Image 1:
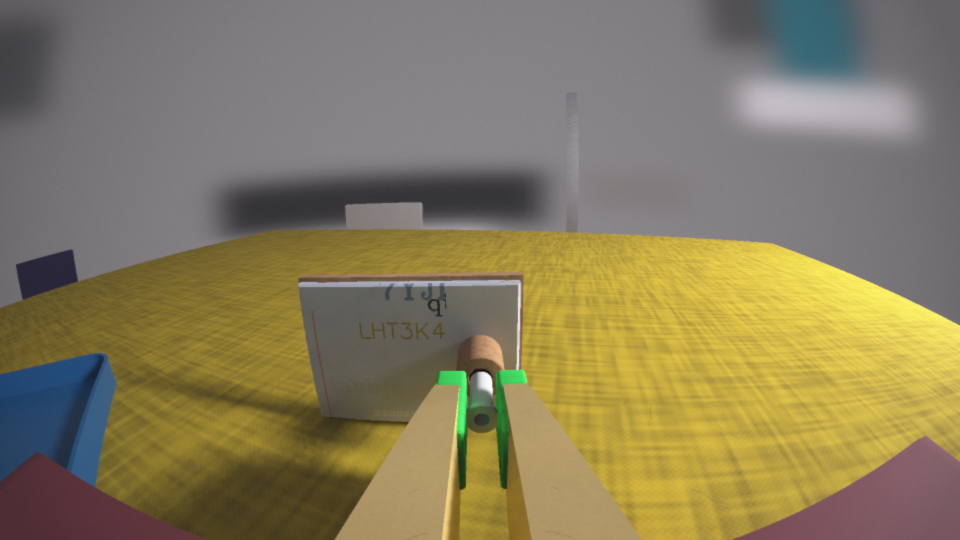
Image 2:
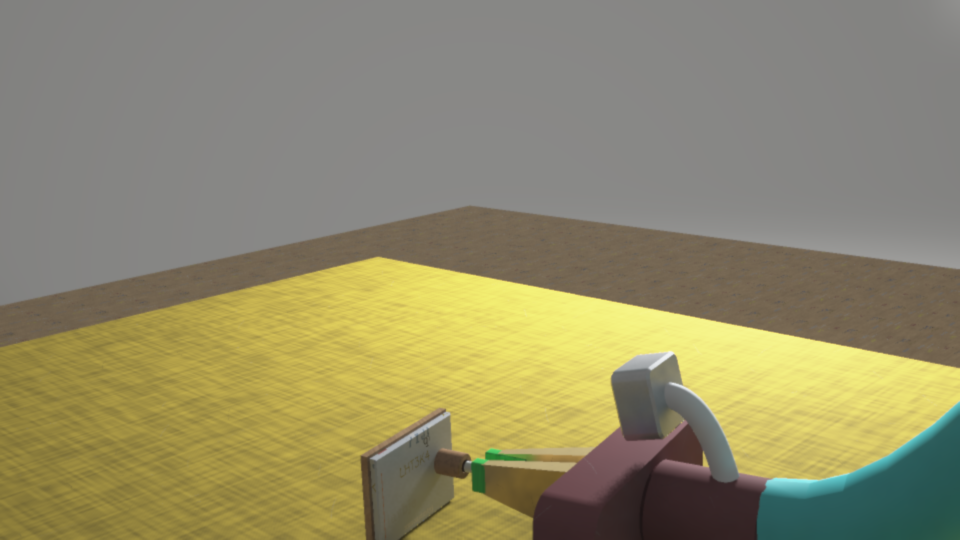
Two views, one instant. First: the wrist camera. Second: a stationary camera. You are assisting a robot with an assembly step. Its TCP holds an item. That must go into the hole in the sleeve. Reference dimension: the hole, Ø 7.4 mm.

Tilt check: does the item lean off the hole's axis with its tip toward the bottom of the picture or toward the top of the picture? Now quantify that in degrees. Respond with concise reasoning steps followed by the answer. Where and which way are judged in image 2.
Tip at (467,466)
10 mm back along its center line: (481,469)
If it were straight, that would be at (481,469)
The difference has a component of 0.0 px toward the bottom of the picture
At about 1.68 px/mm, that's 0.0 / 1.68 = 0.0 mm
Its rear end leans asin(0.0 / 10) = 0° that way
Answer: 0°
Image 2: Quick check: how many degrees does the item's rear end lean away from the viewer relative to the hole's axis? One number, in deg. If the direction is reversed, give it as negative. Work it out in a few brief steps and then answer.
If it were straight, the item would be seen about 61° from end-on
It's seen about 61° from end-on
Its rear end leans 61 - 61 = 0°
Answer: 0
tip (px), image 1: (480,381)
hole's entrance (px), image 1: (480,379)
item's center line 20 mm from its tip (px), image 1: (481,417)
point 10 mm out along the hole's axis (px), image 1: (480,395)
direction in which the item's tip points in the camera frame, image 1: [-0.01, -0.23, 0.97]
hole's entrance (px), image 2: (465,466)
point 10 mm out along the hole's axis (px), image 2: (479,469)
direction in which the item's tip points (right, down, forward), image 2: [-0.86, -0.08, 0.50]
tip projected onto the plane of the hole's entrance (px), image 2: (465,466)
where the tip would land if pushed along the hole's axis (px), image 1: (480,379)
